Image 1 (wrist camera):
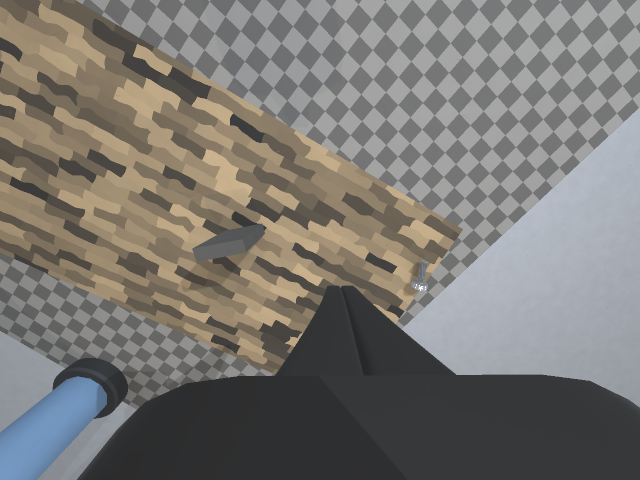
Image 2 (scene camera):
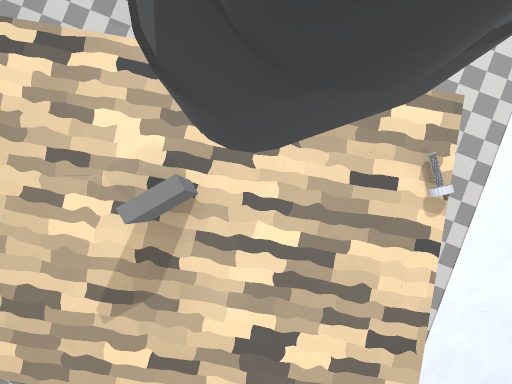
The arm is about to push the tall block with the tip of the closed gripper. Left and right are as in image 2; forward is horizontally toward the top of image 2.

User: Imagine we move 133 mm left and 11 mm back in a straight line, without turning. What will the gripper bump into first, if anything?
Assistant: Nothing
